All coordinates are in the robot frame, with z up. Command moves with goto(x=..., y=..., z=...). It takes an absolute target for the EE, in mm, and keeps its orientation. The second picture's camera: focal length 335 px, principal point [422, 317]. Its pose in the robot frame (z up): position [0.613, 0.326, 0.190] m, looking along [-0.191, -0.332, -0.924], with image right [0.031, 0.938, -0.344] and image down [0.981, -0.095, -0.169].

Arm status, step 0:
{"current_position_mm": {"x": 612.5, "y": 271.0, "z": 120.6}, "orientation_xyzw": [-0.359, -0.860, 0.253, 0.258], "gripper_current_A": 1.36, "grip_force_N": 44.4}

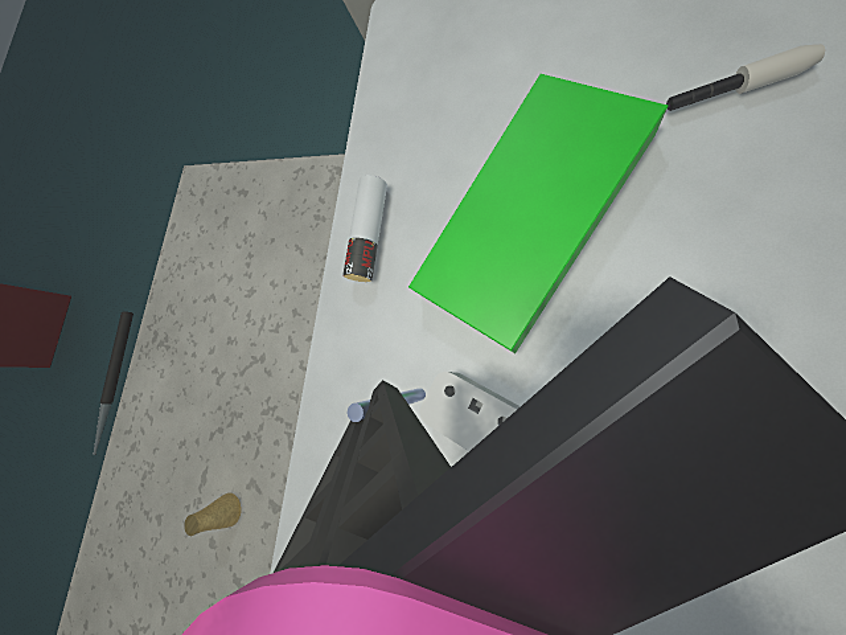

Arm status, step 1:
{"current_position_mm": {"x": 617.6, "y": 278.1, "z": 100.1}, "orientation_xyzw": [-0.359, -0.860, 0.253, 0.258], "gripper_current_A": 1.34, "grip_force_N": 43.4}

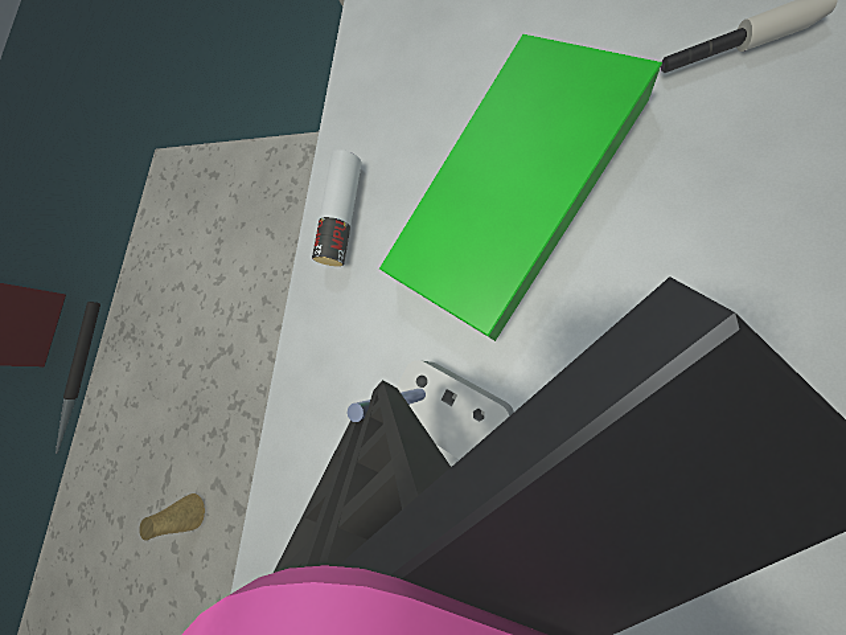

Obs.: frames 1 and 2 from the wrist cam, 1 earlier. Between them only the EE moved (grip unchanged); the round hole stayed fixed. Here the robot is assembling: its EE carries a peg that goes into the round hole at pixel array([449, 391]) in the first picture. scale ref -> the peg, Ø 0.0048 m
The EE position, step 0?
{"x": 612.5, "y": 271.0, "z": 120.6}
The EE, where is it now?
{"x": 617.6, "y": 278.1, "z": 100.1}
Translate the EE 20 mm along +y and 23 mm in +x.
goto(x=640.6, y=298.1, z=100.1)
